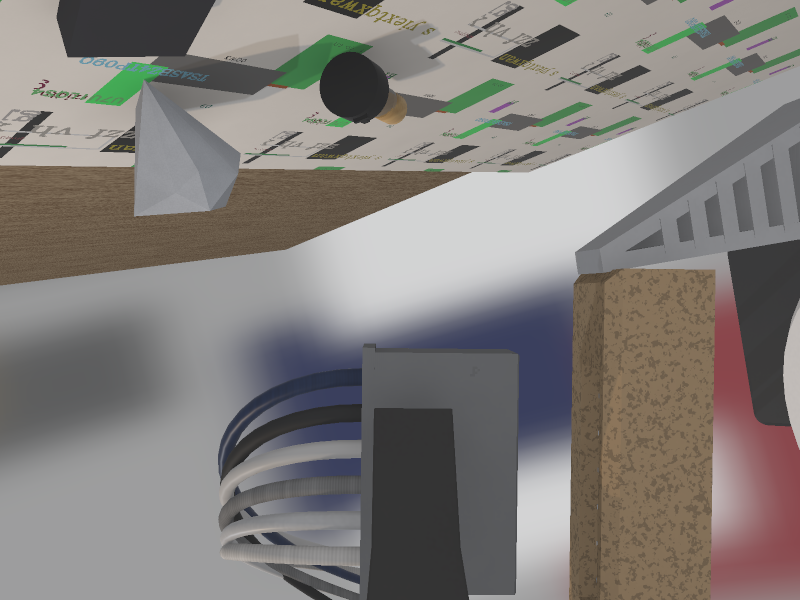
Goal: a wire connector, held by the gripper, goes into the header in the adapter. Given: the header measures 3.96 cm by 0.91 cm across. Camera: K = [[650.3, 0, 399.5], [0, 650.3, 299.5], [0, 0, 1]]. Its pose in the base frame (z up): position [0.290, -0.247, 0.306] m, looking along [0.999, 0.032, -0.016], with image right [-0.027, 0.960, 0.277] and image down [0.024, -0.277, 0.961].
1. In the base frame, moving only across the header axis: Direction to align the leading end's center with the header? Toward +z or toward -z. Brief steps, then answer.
Move toward the bottom of the picture ≈ 3.3 mm, along [-0.24, -0.28, 0.93]
Move further from the camera ≈ -3.2 mm, along [0.97, -0.07, 0.23]
z: 3.3 × 0.93 + -3.2 × 0.23 = 2.3 mm
Answer: +z

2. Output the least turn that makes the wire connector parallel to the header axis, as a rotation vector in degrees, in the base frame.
[0, 0, 0]

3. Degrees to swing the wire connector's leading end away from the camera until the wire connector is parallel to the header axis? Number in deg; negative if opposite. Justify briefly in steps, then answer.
If it were straight, the wire connector would be seen about 79° from end-on
It's seen about 79° from end-on
Its tail end leans 79 - 79 = 0°
Answer: 0

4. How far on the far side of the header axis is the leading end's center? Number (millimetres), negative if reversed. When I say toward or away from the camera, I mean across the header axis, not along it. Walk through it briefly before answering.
Leading end at (512, 467), header at (588, 488)
Gap along the axis ≈ 11.6 mm
Pushed straight in, it lands at (581, 467)
Its miss has a component of 5.8 px further from the camera
Scale that way ≈ 1.83 px/mm
Offset = 5.8 / 1.83 = 3.2 mm
Answer: 3.2

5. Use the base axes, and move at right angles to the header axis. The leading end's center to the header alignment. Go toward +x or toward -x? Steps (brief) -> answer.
Move toward the bottom of the picture ≈ 3.3 mm, along [-0.24, -0.28, 0.93]
Move further from the camera ≈ -3.2 mm, along [0.97, -0.07, 0.23]
x: 3.3 × -0.24 + -3.2 × 0.97 = -3.9 mm
Answer: -x

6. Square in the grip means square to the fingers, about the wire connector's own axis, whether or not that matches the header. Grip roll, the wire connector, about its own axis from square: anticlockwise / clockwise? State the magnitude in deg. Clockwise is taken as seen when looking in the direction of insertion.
clockwise, 31 degrees

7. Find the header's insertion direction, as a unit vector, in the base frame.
[0.00, 0.96, 0.29]
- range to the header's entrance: 11.4 cm
